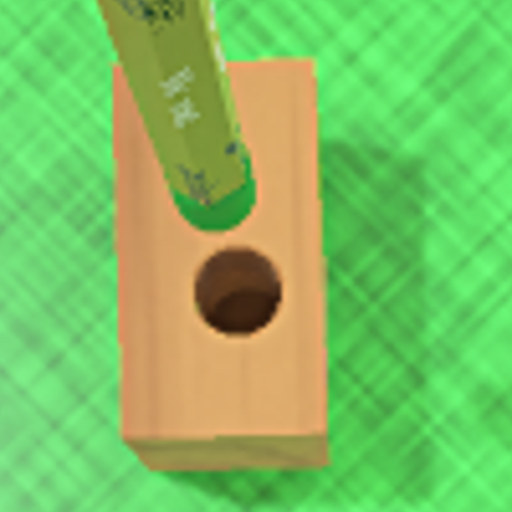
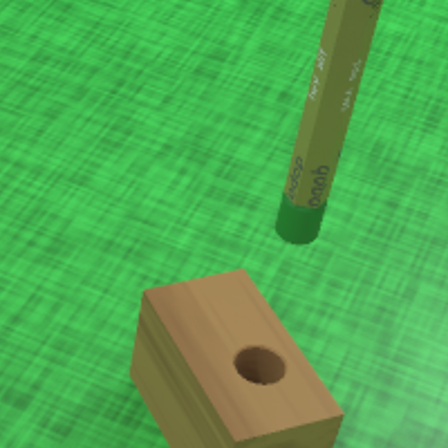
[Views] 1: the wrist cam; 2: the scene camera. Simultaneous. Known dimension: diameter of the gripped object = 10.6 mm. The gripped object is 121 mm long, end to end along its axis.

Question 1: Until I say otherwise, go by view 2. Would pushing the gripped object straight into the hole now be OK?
Yes. It's lined up and straight, so push it straight in.
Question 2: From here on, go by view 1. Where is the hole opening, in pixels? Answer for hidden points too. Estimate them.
[237, 290]
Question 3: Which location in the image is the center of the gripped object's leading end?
[215, 194]
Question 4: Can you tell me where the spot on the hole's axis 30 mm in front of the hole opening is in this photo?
[220, 234]
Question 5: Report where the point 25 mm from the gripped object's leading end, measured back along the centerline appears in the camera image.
[194, 124]
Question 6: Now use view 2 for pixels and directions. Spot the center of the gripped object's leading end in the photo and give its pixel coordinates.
[295, 233]
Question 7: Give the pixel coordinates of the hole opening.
[260, 364]
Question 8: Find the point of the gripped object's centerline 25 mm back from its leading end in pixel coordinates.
[317, 150]
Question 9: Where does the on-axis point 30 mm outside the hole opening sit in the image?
[282, 281]
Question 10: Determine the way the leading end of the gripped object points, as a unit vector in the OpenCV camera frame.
[-0.06, 0.69, 0.73]
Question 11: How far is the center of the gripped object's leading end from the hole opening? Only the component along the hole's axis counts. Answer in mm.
45 mm
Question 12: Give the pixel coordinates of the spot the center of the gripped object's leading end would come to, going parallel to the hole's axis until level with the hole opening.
[261, 361]
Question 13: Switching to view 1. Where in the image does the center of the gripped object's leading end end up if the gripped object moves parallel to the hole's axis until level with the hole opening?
[241, 285]
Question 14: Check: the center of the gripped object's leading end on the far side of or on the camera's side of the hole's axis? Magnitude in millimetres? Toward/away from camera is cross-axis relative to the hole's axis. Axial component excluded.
1 mm to the far side
